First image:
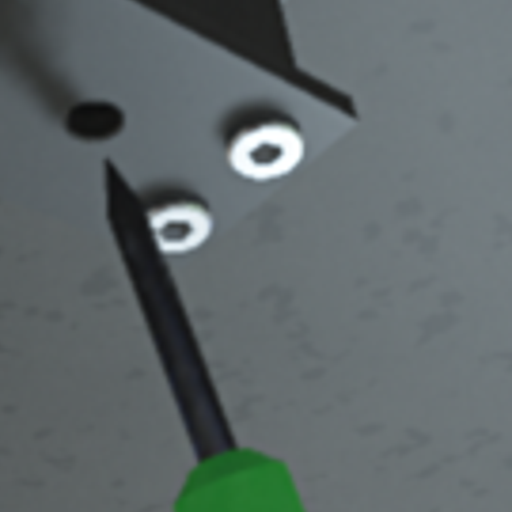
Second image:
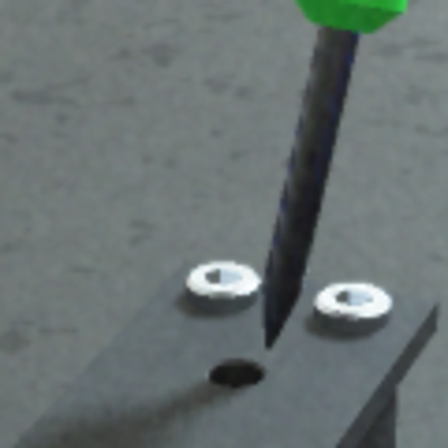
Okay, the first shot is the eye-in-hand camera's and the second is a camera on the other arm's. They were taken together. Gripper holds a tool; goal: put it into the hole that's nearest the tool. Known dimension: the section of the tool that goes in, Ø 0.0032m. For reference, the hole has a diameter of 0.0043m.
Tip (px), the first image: (106, 159)
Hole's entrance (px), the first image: (94, 121)
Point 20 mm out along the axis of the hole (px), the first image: (124, 338)
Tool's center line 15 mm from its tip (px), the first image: (172, 335)
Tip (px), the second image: (268, 349)
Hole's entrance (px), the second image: (235, 372)
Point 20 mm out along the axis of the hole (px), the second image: (238, 134)
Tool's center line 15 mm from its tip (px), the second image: (310, 160)
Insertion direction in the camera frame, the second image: [0.07, 0.86, 0.51]
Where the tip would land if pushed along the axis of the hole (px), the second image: (268, 363)
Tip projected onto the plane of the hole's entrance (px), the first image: (104, 146)
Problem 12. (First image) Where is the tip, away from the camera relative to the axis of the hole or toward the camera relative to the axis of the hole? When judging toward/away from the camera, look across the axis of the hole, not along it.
Away
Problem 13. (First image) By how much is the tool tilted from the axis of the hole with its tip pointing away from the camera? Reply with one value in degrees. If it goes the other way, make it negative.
-18
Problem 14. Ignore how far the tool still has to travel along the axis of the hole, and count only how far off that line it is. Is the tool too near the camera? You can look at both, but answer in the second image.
No
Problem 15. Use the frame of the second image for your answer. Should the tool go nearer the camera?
Yes
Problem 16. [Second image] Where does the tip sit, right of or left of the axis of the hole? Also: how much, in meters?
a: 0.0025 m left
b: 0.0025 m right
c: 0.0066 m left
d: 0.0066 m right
b
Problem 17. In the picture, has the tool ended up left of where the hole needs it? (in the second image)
No
